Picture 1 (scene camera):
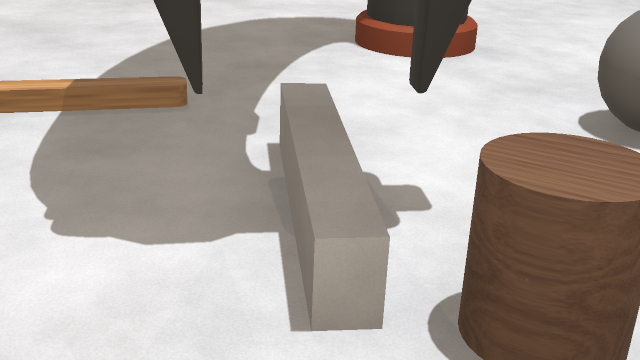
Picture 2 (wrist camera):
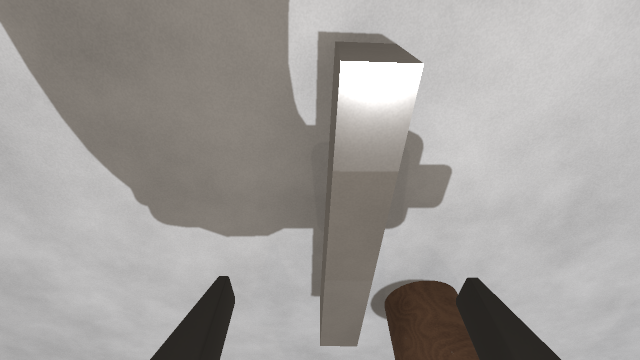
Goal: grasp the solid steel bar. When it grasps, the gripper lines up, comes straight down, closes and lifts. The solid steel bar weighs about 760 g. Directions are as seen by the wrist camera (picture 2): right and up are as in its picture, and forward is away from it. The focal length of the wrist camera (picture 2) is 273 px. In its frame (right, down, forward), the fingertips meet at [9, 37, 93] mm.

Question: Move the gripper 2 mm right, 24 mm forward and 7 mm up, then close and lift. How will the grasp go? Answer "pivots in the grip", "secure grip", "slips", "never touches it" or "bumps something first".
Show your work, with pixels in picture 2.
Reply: Open fingertips: [254, 249] and [436, 250]
Their height above the table: 25 mm
Way in: clear.
The fingers overlap it by 6 mm from their tips.
Width at the pads: 20 mm
Once gripped, the pads press on it head-on.
Weight: about 760 g
Center of mass: [348, 232], 1 mm horizontally from the middle of where it's gripped
The pads can hold that.
Answer: secure grip

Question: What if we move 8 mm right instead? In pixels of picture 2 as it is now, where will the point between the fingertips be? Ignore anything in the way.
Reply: [369, 288]

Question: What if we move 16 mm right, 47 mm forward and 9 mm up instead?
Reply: [369, 234]

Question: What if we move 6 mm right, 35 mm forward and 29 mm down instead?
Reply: [353, 320]
